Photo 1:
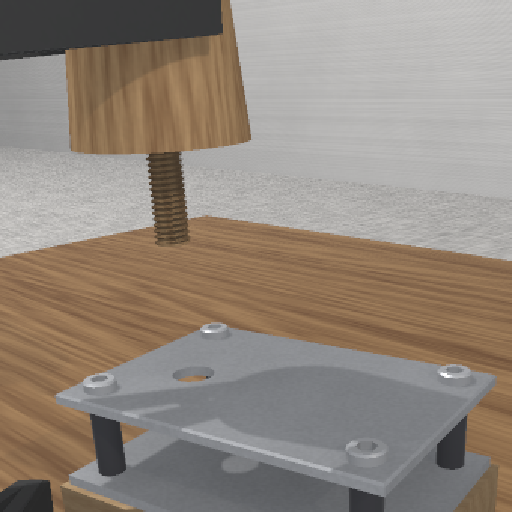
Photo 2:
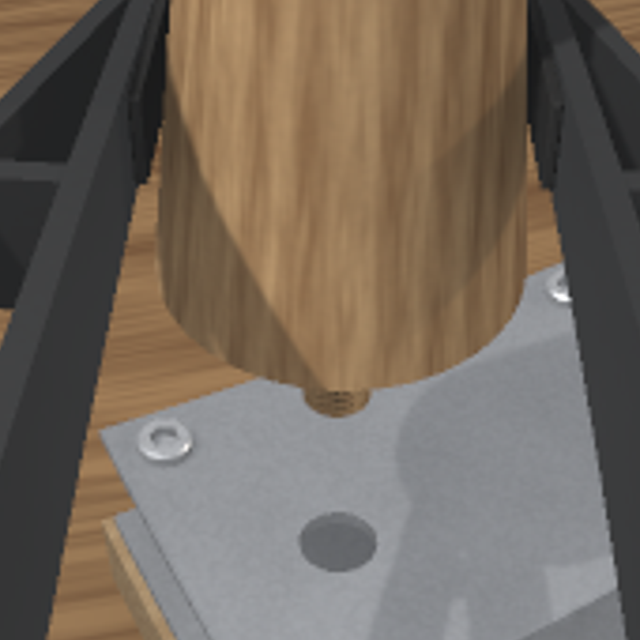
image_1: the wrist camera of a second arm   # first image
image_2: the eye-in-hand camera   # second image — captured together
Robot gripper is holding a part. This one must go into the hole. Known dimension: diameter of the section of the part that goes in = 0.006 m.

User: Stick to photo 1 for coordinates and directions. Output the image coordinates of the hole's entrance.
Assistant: (193, 374)
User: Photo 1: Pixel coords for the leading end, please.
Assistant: (173, 243)
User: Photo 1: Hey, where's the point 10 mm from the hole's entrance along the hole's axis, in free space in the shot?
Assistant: (188, 320)
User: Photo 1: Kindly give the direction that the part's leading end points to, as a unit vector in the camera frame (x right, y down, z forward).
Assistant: [0.04, 0.91, 0.40]
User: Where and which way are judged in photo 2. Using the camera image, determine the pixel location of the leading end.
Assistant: (336, 393)
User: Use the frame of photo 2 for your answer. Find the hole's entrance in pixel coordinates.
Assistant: (338, 541)
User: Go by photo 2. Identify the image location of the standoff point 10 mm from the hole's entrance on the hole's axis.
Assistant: (339, 480)
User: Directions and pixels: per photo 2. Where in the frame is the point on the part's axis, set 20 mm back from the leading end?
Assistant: (342, 216)
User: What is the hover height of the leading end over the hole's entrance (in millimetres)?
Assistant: 23.7
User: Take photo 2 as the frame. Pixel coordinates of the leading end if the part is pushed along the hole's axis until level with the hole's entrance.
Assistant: (333, 551)
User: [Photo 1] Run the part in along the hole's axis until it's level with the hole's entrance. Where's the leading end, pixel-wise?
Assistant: (186, 374)
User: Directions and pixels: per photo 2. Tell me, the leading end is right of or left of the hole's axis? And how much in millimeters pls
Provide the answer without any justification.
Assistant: 0.4 mm left
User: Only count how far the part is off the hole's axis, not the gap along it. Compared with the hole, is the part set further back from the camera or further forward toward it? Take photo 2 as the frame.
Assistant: Further forward
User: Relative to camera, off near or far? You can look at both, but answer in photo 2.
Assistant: Near
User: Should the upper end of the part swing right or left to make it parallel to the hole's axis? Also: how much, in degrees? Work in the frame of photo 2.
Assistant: 1 degree left
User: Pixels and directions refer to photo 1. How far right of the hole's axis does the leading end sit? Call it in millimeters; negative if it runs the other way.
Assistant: -1.3
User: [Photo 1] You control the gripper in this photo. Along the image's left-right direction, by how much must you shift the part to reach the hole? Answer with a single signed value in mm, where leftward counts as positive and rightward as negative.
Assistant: -1.3 mm
